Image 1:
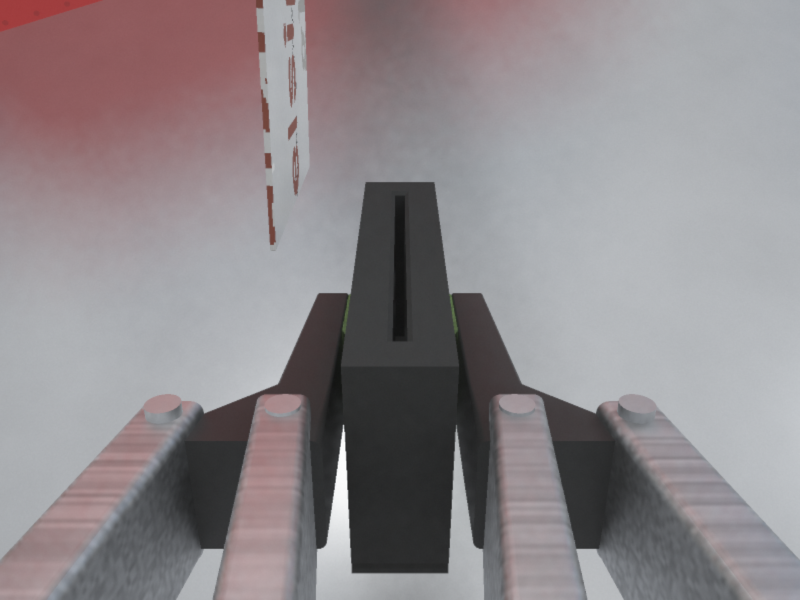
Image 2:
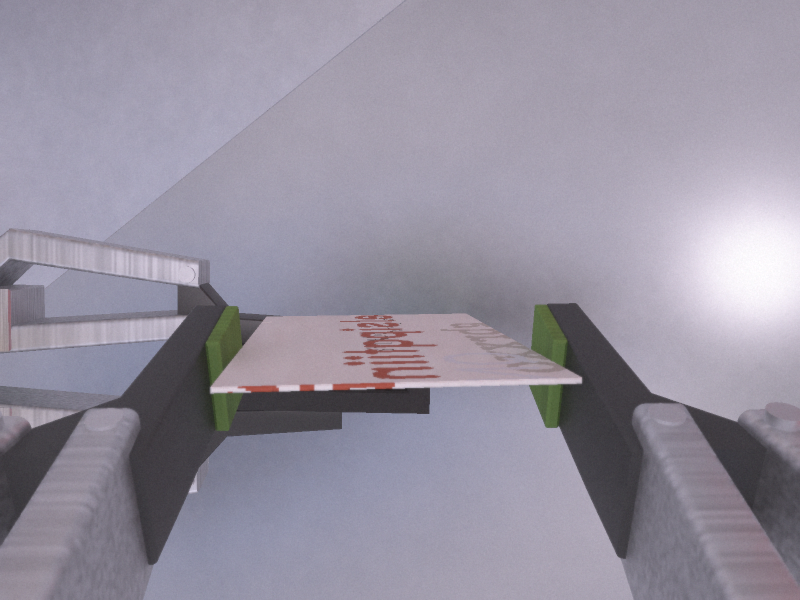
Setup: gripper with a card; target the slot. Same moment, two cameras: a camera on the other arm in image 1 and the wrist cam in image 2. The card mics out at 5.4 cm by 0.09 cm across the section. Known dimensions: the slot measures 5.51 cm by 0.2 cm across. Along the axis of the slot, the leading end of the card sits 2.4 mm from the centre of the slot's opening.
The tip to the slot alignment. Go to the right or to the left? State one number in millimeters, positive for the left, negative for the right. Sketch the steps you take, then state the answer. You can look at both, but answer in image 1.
Tip at (293, 201), slot at (400, 249)
Gap along the axis ≈ 2.4 mm
Pushed straight in, it lands at (294, 213)
Its miss has a component of 103.1 px to the left
Scale that way ≈ 5.67 px/mm
Offset = 103.1 / 5.67 = 18.2 mm
Answer: -18.2

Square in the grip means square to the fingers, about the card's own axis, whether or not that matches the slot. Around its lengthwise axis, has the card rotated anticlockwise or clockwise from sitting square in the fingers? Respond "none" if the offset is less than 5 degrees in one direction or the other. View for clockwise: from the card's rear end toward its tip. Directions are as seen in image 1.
none

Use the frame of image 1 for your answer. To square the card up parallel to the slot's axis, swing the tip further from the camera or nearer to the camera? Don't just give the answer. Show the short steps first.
If it were straight, the card would be seen about 69° from end-on
It's seen about 74° from end-on
Its rear end leans 74 - 69 = 5° further from the camera, so its tip points nearer to the camera
Answer: further

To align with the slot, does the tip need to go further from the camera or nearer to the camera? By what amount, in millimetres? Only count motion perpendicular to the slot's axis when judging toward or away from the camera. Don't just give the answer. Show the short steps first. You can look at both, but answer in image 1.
Image 1: tip at (293, 201), slot at (400, 249)
Image 2: tip at (367, 316), slot at (307, 385)
Let g be the gap along the axis, d the offset away from image 1's camera, and s the offset to the right in image 1
s ≈ -18.2 mm
In image 1 it looks 9.0 mm out along the axis: 0.91 g + 0.42 d + 0.04 s = 9.0
In image 2 it looks 4.1 mm across the axis (right is positive): 0.82 d + 0.58 s = 4.1
Solving: g = 2.4 mm, d = 17.9 mm
Answer: 17.9 mm nearer

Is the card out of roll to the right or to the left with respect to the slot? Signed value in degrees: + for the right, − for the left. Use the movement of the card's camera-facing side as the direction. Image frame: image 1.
2

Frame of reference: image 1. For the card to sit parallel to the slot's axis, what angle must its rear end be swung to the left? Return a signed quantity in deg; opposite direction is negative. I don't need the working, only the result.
2
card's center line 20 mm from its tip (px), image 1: (289, 89)
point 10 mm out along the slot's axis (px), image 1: (400, 192)
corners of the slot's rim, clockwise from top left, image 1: (395, 193), (404, 193), (407, 337), (392, 337)
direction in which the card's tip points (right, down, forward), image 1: [-0.03, 0.91, 0.41]
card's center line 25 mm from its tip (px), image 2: (373, 328)
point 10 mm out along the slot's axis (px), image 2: (303, 392)
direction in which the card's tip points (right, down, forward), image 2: [-0.10, -0.09, 0.99]
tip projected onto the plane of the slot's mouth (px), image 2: (368, 315)

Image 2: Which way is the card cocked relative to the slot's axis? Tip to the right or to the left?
left

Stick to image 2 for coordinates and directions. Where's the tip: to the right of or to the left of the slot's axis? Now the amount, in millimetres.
16.7 mm right

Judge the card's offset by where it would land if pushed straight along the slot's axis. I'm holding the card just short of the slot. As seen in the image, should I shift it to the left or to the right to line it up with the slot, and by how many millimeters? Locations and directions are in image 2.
To the left, 16.7 mm
